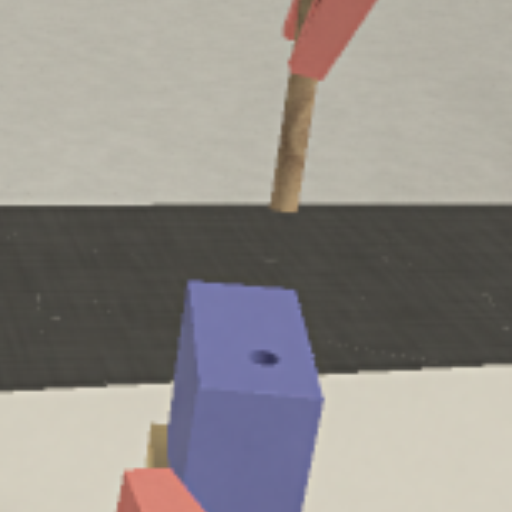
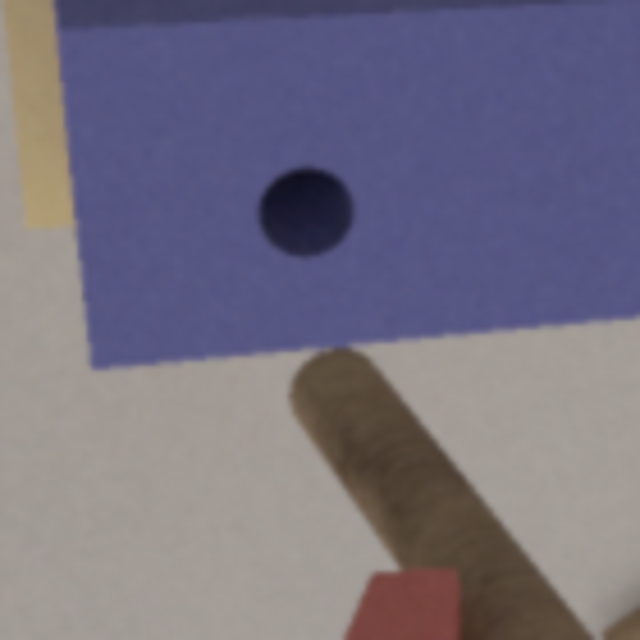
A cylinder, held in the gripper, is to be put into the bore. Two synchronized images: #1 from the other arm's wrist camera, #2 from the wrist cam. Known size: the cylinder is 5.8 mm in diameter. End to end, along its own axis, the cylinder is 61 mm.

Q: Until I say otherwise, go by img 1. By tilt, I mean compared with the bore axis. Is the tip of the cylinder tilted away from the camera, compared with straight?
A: No

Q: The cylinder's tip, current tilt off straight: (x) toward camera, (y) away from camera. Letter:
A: x
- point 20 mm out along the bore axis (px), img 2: (343, 308)
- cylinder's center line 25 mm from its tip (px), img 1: (301, 90)
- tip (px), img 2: (335, 391)
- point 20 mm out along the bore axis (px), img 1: (277, 277)
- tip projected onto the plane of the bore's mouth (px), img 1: (257, 362)
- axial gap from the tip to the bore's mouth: 37.1 mm

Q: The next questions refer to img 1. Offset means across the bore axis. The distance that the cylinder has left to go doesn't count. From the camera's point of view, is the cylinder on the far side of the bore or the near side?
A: The near side

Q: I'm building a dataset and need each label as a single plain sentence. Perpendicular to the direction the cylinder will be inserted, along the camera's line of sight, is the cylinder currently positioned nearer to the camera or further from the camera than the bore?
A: It is positioned nearer to the camera.
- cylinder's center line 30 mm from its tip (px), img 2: (505, 619)
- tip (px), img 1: (283, 208)
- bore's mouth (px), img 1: (263, 357)

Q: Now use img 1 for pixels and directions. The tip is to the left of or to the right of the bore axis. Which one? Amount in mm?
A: left, 1.1 mm

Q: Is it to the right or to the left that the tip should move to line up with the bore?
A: right
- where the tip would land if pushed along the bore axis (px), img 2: (268, 196)
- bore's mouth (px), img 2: (306, 212)

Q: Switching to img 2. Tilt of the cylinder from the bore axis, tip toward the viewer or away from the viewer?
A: toward
